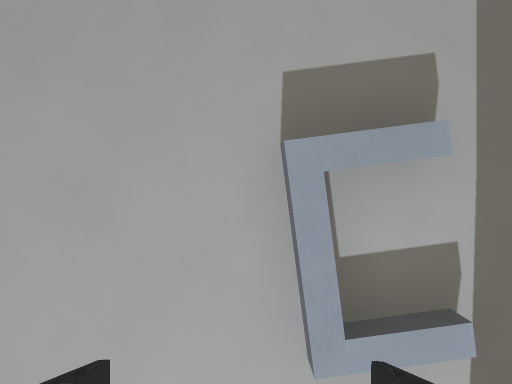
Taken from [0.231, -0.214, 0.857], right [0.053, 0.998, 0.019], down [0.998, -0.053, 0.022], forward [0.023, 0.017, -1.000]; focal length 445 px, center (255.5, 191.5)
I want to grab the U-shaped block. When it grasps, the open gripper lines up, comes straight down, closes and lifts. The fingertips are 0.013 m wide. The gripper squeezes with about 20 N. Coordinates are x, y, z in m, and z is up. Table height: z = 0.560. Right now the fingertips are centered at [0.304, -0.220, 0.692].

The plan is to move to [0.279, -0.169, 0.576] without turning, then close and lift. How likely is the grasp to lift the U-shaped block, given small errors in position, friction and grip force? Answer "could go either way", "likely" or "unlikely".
likely

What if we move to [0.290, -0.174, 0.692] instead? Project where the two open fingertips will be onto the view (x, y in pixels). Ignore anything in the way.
[231, 332] and [489, 334]

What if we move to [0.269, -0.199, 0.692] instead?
[161, 280] and [422, 283]
